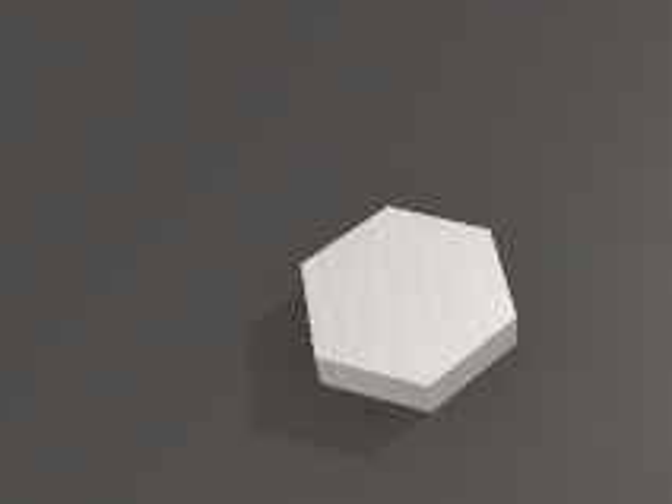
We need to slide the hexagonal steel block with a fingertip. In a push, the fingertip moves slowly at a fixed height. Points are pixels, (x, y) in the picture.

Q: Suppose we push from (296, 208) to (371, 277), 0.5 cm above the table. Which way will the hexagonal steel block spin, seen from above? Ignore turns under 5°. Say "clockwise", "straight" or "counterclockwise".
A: straight
